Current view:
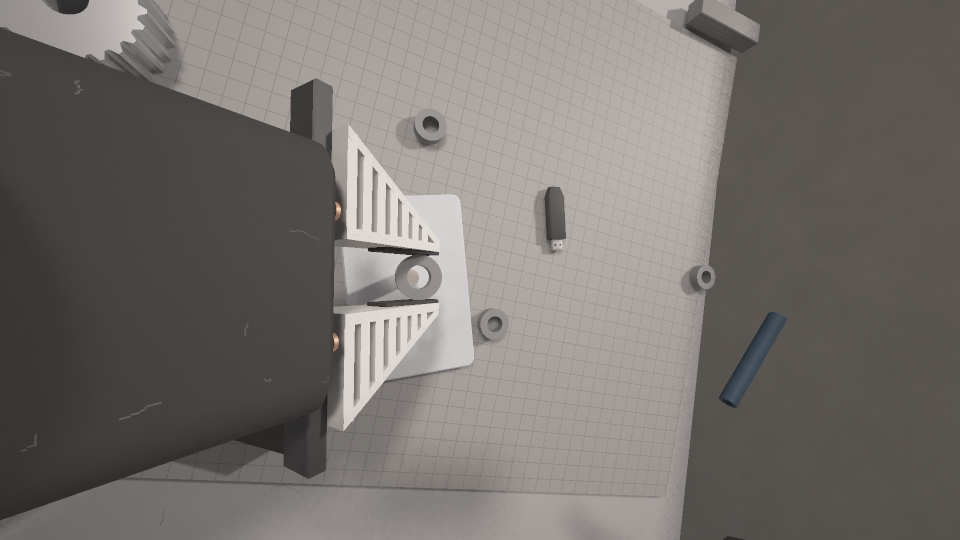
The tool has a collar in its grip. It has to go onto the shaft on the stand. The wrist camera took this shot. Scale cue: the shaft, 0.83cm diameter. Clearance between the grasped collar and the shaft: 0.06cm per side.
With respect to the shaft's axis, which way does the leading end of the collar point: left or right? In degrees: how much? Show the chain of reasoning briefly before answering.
Leading end at (417, 277)
10 mm back along its center line: (420, 277)
If it were straight, that would be at (420, 277)
The difference has a component of 0.3 px left
At about 2.62 px/mm, that's 0.3 / 2.62 = 0.1 mm
Its rear end leans asin(0.1 / 10) = 1° that way, so its leading end points right
Answer: Right, 1°

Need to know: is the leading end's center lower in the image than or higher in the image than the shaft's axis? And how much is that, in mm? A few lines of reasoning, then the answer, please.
Leading end at (417, 277), shaft at (410, 277)
Gap along the axis ≈ 28.7 mm
Pushed straight on, it lands at (409, 276)
Its miss has a component of 1.1 px up in the image
Scale that way ≈ 2.04 px/mm
Offset = 1.1 / 2.04 = 0.5 mm
Answer: Higher, 0.5 mm
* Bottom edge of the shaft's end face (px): (410, 286)
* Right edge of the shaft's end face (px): (419, 277)
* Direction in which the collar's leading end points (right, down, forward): [-0.30, 0.00, 0.95]
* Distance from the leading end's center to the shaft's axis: 0.7 mm
